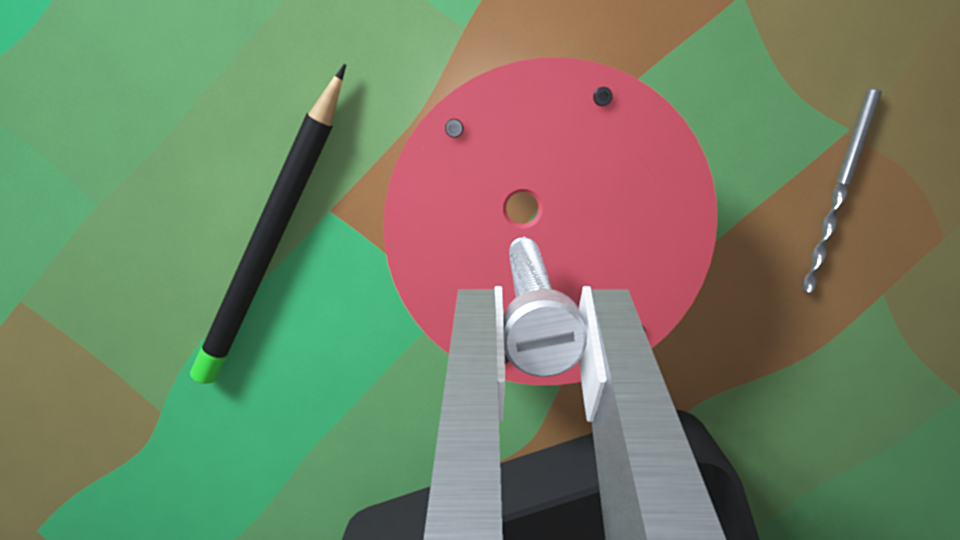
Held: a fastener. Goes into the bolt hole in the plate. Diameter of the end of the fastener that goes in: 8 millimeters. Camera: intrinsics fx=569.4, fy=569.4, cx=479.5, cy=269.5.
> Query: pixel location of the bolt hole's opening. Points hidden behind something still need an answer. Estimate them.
(522, 208)

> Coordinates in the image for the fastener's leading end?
(523, 251)

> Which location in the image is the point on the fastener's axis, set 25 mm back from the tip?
(532, 285)

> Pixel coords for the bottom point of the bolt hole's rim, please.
(522, 224)

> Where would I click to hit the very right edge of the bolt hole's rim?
(539, 208)

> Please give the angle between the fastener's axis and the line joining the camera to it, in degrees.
18

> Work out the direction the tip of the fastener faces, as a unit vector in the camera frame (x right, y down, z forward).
[0.00, -0.34, 0.94]

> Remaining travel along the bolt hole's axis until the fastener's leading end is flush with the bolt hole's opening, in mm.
Can't tell exactly from nearly end-on: roughly 5 to 21 mm. A side view would settle it.

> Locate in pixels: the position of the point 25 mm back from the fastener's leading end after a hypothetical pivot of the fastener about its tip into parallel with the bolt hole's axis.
(530, 276)

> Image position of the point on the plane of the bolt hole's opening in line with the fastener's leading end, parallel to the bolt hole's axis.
(522, 244)

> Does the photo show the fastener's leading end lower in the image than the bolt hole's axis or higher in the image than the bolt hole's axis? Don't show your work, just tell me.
lower

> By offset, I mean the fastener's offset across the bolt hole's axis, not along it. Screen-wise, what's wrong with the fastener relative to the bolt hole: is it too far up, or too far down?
It's too far down on the screen.

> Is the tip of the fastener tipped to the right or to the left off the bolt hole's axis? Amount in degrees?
1° left

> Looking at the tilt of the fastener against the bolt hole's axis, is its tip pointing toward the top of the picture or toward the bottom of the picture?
up

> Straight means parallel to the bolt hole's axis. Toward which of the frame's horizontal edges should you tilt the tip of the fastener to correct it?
Toward the bottom edge
